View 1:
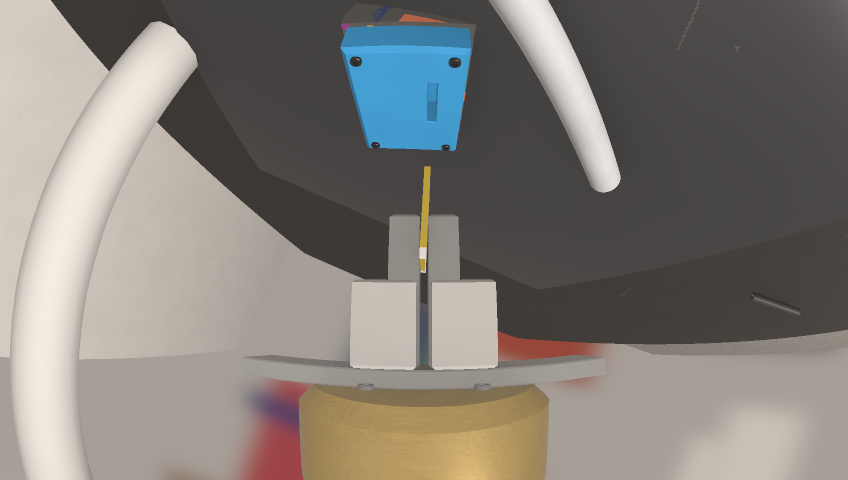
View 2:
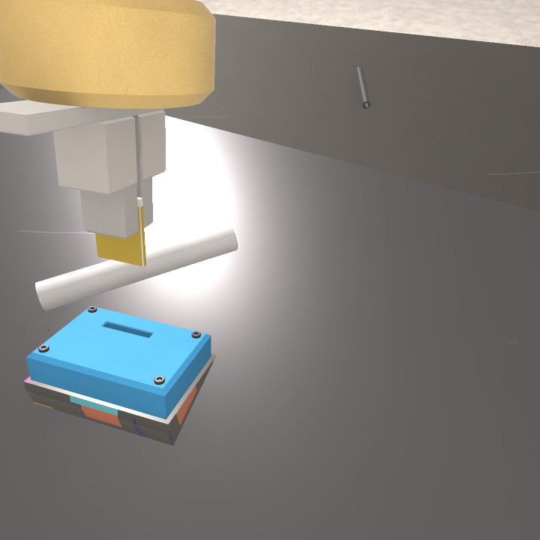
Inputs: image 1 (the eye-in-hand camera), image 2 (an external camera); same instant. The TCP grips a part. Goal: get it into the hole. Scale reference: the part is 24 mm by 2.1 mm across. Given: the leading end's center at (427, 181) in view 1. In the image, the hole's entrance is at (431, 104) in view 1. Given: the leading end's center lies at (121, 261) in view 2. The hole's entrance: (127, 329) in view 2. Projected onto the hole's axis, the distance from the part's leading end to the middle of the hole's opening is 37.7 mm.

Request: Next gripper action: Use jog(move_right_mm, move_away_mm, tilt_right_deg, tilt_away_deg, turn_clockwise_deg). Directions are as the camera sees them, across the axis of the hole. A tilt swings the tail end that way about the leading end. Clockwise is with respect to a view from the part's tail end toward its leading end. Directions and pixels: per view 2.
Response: jog(-0.2, 0.3, 0, 0, 0)
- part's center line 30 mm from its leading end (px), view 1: (423, 260)
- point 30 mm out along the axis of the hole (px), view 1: (428, 163)
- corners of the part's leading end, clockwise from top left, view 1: (424, 165), (430, 166), (429, 195), (424, 194)
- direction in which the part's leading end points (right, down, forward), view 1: [0.05, -0.96, 0.28]
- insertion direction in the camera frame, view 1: [0.05, -0.96, 0.29]
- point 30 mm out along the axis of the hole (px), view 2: (122, 275)
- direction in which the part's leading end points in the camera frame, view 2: [-0.06, 0.89, 0.46]
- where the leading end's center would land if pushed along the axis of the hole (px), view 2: (127, 329)
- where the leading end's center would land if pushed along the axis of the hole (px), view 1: (431, 104)
